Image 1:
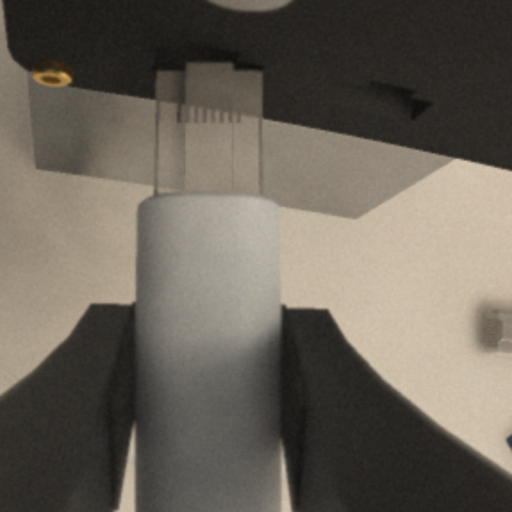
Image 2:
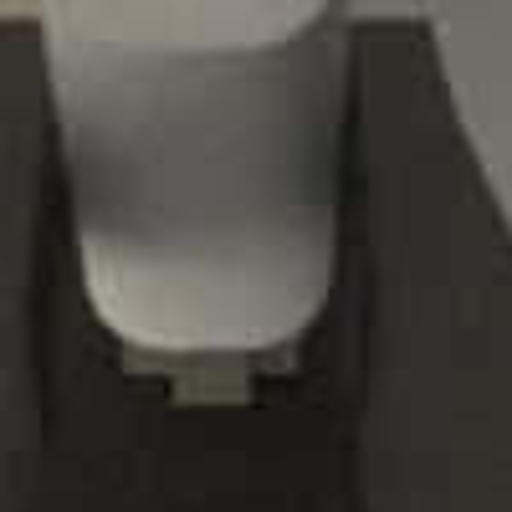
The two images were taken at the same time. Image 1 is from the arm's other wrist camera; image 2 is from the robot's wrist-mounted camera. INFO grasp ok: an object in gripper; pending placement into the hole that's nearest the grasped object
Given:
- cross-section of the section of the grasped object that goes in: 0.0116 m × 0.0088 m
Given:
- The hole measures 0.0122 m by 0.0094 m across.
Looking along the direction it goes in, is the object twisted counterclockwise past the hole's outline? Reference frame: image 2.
Yes.

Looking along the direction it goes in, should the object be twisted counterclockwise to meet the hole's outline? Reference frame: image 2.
No.

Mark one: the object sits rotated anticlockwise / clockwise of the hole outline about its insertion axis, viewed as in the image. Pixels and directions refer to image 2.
anticlockwise

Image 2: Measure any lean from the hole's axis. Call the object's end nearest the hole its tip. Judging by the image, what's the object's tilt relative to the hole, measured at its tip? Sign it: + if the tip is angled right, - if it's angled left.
6.3°

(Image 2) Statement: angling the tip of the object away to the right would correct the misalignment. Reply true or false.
false

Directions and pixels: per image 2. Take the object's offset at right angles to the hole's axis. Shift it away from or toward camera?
Away
